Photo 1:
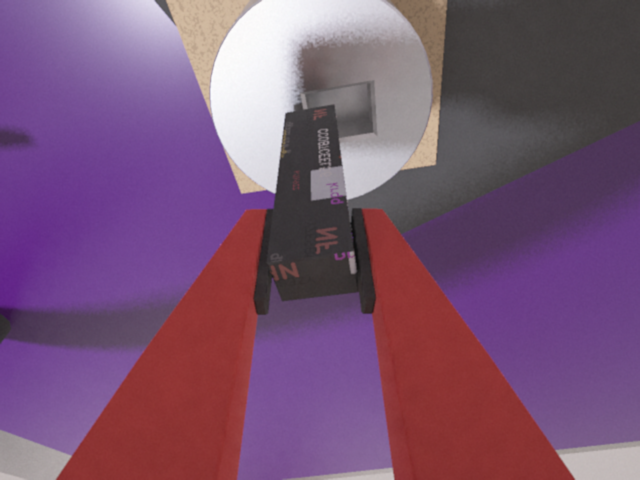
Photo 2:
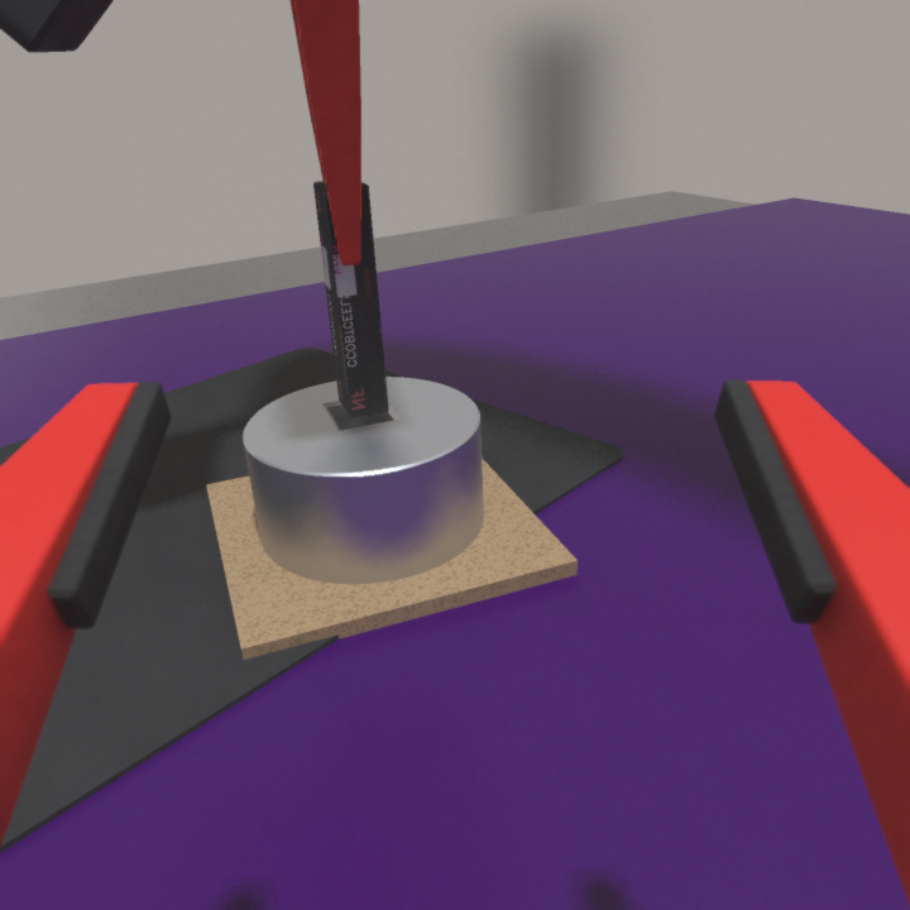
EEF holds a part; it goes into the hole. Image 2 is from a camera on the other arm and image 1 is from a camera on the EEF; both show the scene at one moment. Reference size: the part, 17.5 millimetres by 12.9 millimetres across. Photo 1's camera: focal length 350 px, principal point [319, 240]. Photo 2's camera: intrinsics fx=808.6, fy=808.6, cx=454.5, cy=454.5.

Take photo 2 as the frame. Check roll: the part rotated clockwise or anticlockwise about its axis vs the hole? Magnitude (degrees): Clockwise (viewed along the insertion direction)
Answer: 0°
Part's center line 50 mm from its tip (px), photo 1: [314, 212]

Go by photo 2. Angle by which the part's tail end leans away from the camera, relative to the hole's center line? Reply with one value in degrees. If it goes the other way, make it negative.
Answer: 0
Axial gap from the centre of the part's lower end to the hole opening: 6 mm
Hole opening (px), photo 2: [360, 411]
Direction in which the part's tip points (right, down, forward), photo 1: [-0.02, -0.69, 0.73]
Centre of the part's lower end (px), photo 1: [312, 125]
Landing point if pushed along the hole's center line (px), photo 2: [365, 422]
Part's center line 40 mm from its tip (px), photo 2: [351, 289]

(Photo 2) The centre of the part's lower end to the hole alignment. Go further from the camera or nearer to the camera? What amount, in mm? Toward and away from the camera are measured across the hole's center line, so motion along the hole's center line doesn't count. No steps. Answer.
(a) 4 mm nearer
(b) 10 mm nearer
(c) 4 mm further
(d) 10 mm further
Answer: d

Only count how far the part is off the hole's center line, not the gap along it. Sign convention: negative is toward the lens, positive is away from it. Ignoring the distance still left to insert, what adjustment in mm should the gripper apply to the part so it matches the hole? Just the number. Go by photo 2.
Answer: 10
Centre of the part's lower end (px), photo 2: [363, 406]
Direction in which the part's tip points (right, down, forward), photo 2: [0.05, 0.90, 0.44]

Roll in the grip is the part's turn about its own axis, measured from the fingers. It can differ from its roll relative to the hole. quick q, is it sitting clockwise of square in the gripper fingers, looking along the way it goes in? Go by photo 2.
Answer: no

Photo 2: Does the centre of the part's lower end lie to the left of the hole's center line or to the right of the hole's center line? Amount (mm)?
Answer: Right, 1 mm

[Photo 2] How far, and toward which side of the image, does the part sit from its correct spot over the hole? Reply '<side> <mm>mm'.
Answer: right 1mm
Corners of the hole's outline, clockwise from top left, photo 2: [326, 404], [376, 395], [395, 418], [341, 428]
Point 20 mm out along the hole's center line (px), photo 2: [354, 357]
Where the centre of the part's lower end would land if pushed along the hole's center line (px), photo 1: [312, 118]
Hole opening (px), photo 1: [340, 115]
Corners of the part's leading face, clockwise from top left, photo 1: [285, 112], [334, 103], [339, 137], [292, 145]
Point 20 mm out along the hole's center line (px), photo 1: [344, 141]
